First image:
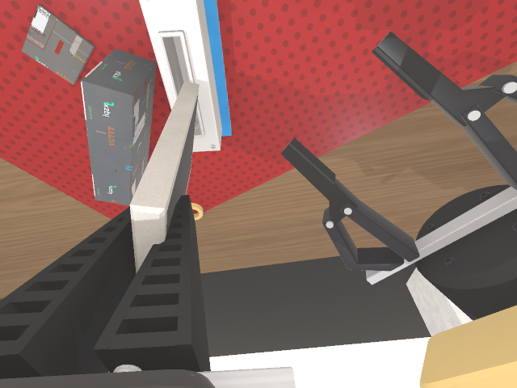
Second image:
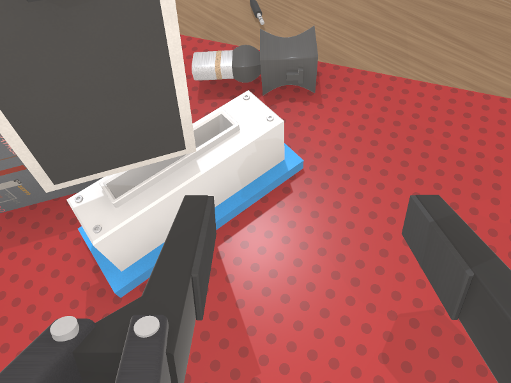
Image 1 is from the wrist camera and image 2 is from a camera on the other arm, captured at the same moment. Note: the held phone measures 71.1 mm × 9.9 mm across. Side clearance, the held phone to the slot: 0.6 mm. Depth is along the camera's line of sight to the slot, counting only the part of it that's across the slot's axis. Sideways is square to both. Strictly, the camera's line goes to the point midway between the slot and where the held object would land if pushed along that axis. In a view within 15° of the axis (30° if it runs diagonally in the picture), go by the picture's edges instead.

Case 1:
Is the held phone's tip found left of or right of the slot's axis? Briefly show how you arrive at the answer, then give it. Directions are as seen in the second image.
Tip at [123, 165], slot at [171, 152]
Gap along the axis ≈ 9.1 mm
Pushed straight in, it lands at [130, 175]
Its miss has a component of 47.4 px left
Scale that way ≈ 1.98 px/mm
Offset = 47.4 / 1.98 = 23.9 mm
So: left
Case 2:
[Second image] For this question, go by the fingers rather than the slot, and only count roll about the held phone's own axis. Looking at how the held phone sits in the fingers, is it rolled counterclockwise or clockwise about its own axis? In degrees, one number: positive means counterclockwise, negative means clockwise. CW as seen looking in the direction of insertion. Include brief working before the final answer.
Across its tip, its midline runs from [49, 185] to [191, 146]
Square in the fingers, that would run from [54, 200] to [183, 134]
So it's rolled about 16° clockwise
So: -16
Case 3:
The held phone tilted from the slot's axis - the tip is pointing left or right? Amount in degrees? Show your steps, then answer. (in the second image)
Tip at [123, 165]
50 mm back along its center line: [90, 84]
If it were straight, that would be at [73, 87]
The difference has a component of 15.7 px right
At about 2.76 px/mm, that's 15.7 / 2.76 = 5.7 mm
Its back end leans asin(5.7 / 50) = 7° that way, so its tip points left
So: left, 7 degrees
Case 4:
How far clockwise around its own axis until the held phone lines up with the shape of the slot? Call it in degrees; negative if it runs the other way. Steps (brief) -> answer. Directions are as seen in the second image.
Across its tip, its midline runs from [49, 185] to [191, 146]
Matched to the slot, that would run from [54, 200] to [183, 134]
So it's rolled about 16° clockwise
So: -16
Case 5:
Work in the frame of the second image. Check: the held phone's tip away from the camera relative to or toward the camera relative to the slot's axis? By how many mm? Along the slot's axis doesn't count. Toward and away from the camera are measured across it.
toward, 2.2 mm
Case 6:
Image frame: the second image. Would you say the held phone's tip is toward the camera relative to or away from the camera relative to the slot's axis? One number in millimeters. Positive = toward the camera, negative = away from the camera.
2.2
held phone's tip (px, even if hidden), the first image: [188, 129]
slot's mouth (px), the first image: [184, 93]
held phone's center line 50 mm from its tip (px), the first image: [178, 165]
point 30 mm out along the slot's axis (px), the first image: [177, 114]
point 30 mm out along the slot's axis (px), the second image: [154, 111]
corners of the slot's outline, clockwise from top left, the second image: [105, 183], [221, 112], [232, 123], [114, 197]
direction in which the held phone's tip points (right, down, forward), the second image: [-0.04, 0.55, 0.83]
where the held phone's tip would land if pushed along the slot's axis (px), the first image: [189, 123]
